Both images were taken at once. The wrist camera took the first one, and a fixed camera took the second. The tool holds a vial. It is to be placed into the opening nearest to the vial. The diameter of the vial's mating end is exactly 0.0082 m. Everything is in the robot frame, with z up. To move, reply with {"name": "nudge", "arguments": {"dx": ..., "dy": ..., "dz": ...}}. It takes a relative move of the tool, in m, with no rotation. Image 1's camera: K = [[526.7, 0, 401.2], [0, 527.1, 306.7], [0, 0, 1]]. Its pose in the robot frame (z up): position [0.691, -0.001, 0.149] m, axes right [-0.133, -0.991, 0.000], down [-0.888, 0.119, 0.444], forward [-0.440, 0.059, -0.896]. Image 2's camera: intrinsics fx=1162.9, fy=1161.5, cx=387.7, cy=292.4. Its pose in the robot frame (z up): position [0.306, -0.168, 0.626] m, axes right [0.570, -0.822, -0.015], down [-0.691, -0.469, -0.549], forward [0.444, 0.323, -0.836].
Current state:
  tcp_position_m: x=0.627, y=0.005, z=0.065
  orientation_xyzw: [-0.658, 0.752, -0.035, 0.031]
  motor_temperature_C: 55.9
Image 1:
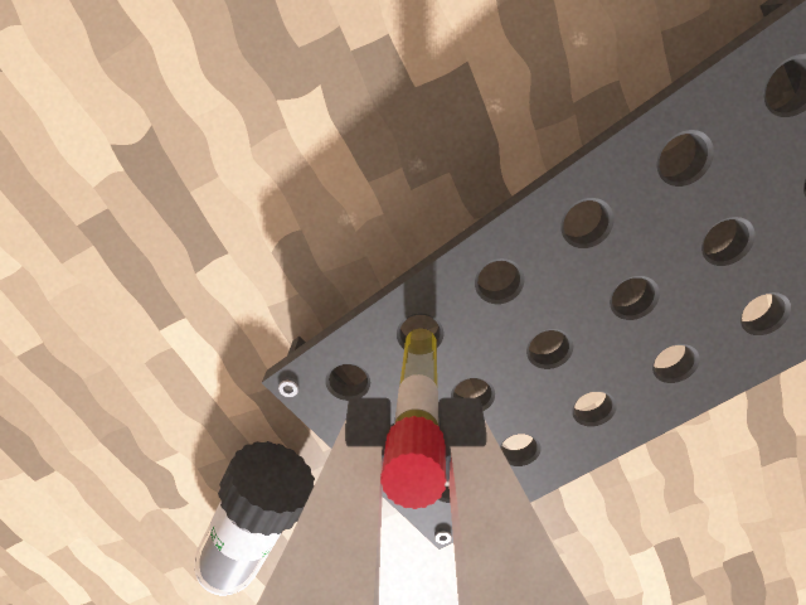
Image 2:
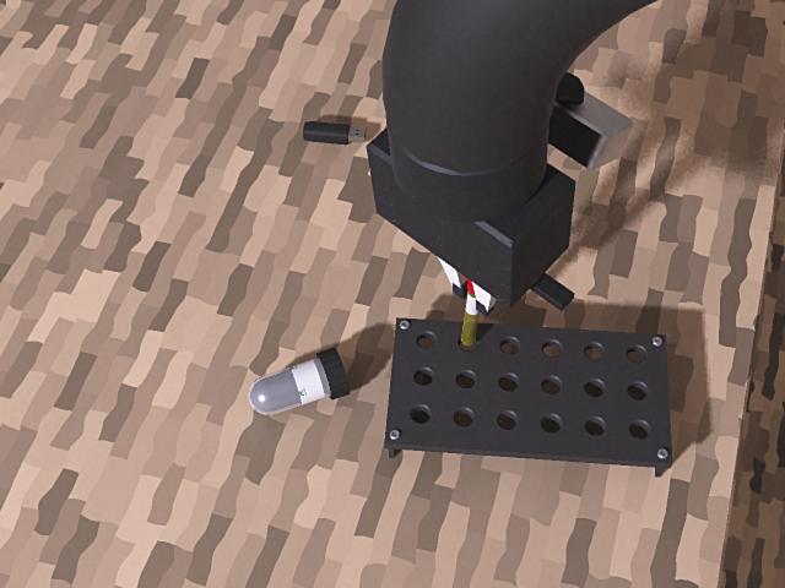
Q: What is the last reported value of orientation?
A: [-0.658, 0.752, -0.035, 0.031]
